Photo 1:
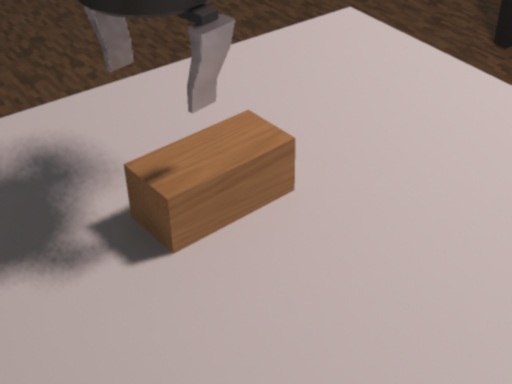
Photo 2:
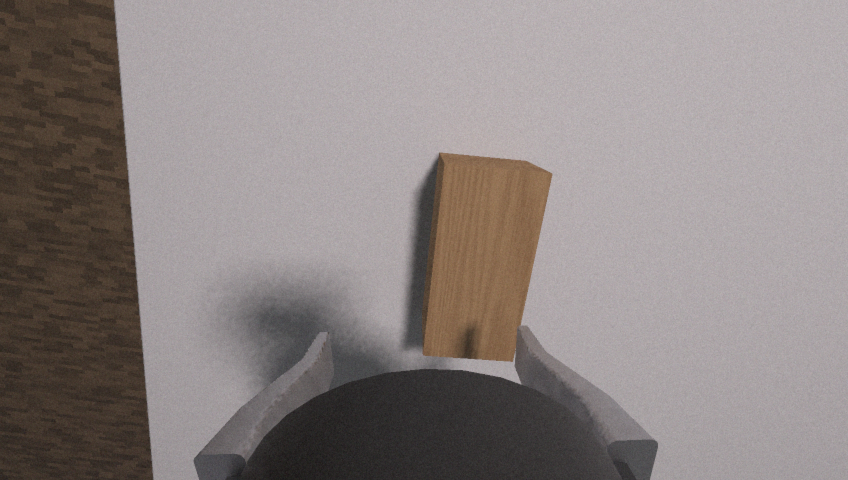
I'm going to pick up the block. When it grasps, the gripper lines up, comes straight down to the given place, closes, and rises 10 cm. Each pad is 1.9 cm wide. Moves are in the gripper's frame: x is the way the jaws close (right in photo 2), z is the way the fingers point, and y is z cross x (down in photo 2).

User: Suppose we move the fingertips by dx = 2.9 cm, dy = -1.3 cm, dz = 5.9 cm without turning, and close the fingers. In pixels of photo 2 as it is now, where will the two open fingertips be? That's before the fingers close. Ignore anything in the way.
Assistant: (409, 260) and (543, 256)

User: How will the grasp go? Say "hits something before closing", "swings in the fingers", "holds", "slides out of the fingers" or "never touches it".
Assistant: holds

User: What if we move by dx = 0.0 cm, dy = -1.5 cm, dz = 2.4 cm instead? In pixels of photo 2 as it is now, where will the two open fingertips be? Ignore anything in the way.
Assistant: (340, 287) and (503, 282)

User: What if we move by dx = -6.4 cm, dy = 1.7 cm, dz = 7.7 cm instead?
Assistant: (253, 300) and (373, 296)

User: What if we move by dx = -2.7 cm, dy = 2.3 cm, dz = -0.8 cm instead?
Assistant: (264, 418) and (448, 412)

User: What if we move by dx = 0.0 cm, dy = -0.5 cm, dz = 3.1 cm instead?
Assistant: (345, 302) and (499, 297)

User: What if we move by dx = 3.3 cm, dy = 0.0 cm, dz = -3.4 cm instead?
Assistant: (418, 421) and (655, 413)

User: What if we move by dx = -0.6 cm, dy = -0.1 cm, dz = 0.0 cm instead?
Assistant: (315, 352) and (499, 346)

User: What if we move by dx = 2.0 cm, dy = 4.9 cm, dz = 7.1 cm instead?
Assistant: (399, 346) and (515, 343)
